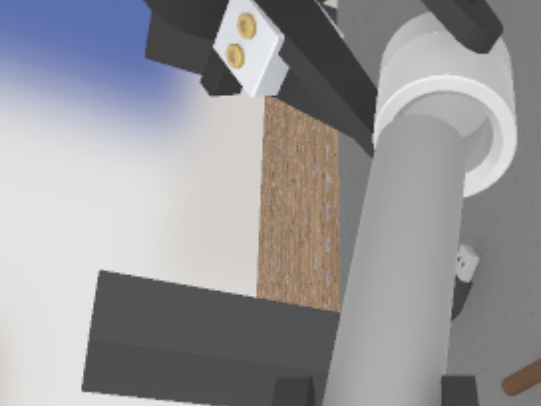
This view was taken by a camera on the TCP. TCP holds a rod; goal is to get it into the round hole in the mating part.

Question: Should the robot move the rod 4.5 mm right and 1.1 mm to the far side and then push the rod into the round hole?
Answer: Not yet. Tilt the rod's tail end 4 deg right and 4 deg to the near side, pivoting on its leading end. Then make that move, and push it straight in.

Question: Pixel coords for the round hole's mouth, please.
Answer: (444, 143)

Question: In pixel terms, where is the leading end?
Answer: (421, 153)

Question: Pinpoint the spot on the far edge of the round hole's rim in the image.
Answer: (443, 183)

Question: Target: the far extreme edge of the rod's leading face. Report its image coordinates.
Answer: (421, 188)

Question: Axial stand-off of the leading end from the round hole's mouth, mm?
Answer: 4.8 mm

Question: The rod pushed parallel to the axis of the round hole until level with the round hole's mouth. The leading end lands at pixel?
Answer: (422, 137)
